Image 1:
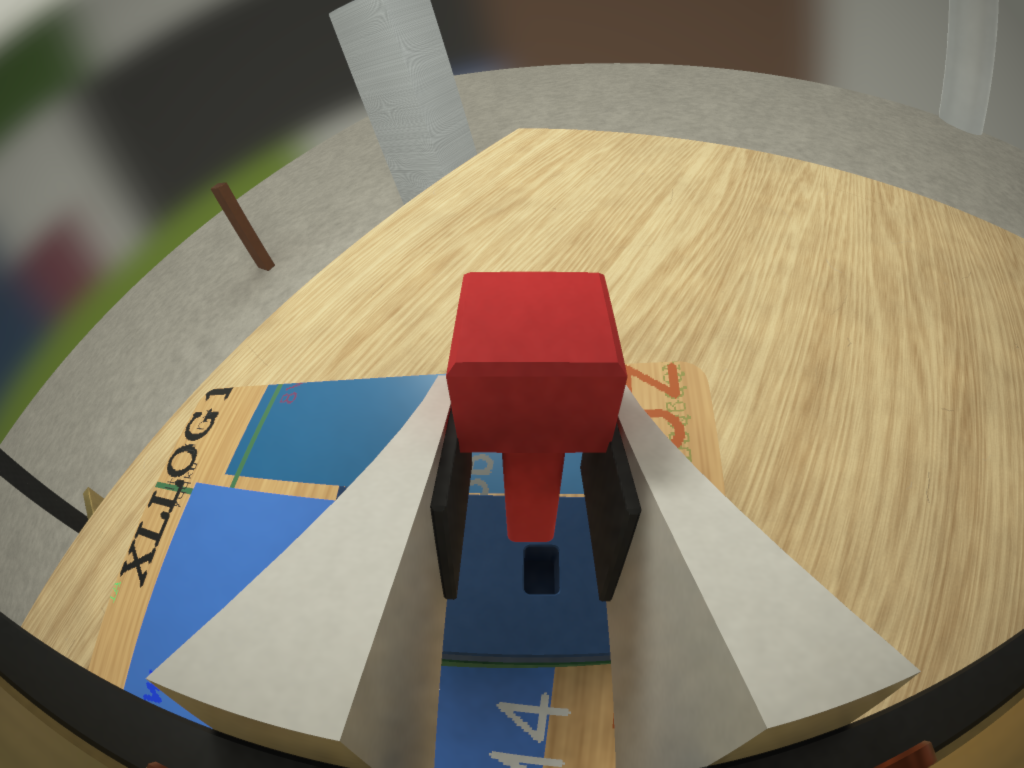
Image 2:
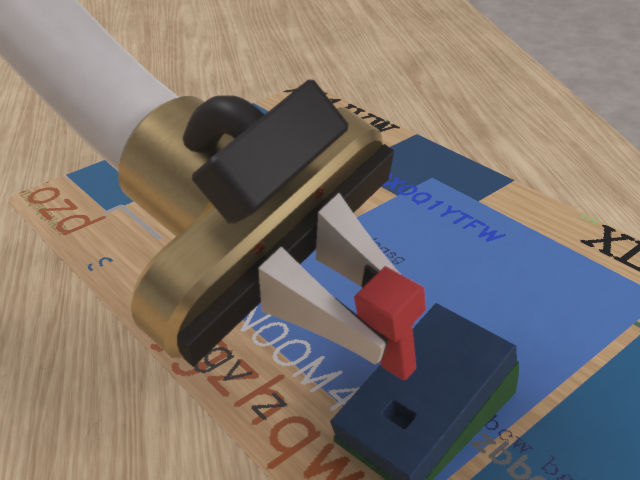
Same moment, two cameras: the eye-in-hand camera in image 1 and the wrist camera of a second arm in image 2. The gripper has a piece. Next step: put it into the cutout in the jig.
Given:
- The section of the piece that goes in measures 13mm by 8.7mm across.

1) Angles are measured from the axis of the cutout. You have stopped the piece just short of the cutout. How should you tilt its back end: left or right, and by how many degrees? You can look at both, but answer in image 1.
Right, 3°
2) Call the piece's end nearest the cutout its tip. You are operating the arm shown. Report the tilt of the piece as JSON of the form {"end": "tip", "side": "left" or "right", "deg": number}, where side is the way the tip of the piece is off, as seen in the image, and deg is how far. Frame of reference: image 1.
{"end": "tip", "side": "right", "deg": 3}
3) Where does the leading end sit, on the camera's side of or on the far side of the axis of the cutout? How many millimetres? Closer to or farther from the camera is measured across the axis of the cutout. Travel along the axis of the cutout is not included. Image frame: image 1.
0.5 mm to the far side
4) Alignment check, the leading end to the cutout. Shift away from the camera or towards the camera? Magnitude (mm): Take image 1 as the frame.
0.5 mm towards
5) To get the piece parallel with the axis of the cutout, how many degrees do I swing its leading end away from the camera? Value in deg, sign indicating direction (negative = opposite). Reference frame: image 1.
1
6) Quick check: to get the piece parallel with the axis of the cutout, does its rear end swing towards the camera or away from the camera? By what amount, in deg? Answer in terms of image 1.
1° towards
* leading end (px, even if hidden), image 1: [530, 512]
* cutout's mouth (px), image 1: [541, 569]
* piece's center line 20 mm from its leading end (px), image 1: [532, 456]
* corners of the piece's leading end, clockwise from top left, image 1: [512, 487], [548, 487], [550, 540], [510, 540]
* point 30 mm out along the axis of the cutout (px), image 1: [553, 525]
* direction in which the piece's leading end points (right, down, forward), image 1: [0.02, 0.68, 0.74]
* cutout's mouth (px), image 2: [398, 414]
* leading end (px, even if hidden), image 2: [398, 366]
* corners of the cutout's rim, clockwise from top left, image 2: [393, 398], [417, 414], [404, 429], [380, 413]
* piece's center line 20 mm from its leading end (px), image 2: [394, 337]
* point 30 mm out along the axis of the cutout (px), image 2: [389, 376]
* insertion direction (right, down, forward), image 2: [0.20, 0.67, 0.71]
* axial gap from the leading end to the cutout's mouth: 32.8 mm
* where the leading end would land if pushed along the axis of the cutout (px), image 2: [407, 407]
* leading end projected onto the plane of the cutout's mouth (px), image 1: [523, 564]
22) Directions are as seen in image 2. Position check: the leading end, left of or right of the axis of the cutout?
right
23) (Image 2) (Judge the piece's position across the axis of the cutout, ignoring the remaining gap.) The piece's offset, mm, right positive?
4.6 mm
